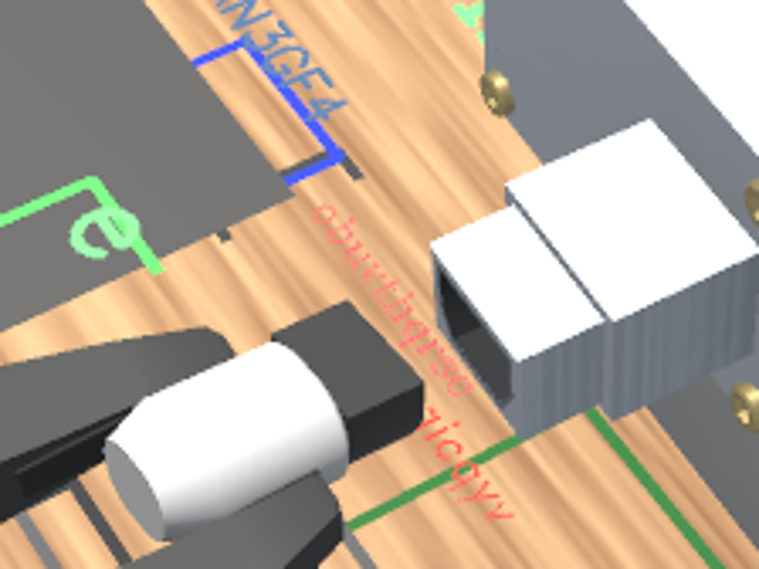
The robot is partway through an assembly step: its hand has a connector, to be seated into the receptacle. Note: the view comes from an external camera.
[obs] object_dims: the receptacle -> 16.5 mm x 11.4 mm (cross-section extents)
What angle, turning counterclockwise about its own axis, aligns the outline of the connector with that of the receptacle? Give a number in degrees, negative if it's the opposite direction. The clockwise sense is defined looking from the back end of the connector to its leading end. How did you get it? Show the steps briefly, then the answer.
Across its leading end, its midline runs from (348, 331) to (425, 414)
Matched to the receptacle, that would run from (348, 329) to (425, 417)
So it's rolled about 4° counterclockwise
So: -4
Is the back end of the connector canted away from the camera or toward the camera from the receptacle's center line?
Toward
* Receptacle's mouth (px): (475, 343)
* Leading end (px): (386, 372)
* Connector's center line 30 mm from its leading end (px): (165, 476)
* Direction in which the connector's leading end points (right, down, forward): [0.77, -0.40, 0.49]
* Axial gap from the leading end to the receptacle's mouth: 12.1 mm
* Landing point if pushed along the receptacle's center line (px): (475, 331)
